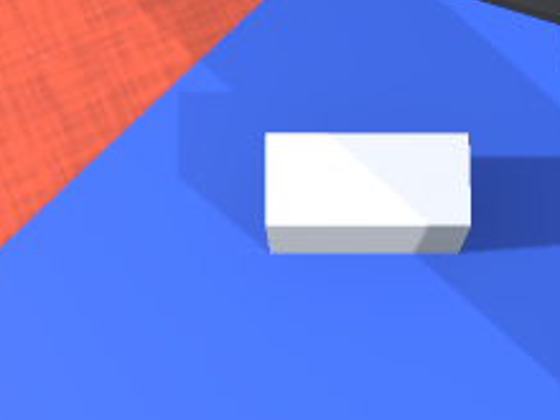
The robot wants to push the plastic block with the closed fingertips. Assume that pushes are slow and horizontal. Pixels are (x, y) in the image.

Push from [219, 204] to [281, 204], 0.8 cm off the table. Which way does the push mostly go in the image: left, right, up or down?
right

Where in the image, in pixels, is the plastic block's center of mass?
[365, 195]

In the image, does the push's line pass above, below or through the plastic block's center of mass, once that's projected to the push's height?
Through it

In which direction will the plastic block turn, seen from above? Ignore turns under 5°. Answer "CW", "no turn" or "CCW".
no turn
